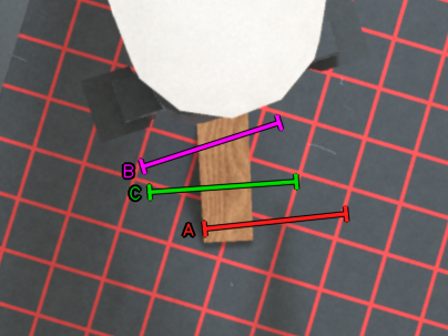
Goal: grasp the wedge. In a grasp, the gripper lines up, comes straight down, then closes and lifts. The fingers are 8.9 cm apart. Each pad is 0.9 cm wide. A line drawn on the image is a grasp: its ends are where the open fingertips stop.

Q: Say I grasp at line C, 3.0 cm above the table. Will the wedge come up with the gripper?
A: No.
